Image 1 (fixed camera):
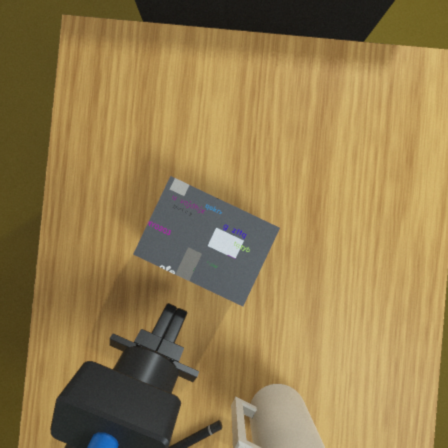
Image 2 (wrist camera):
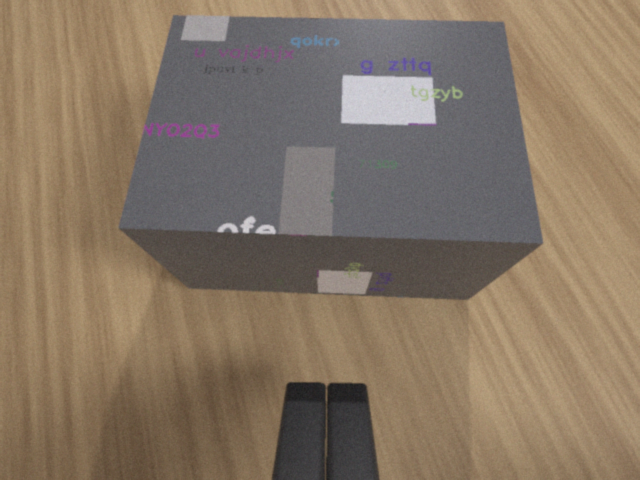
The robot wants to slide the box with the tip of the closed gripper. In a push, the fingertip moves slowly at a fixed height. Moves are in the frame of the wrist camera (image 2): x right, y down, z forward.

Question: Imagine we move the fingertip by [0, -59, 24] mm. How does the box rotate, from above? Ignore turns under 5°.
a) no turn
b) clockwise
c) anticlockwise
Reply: a
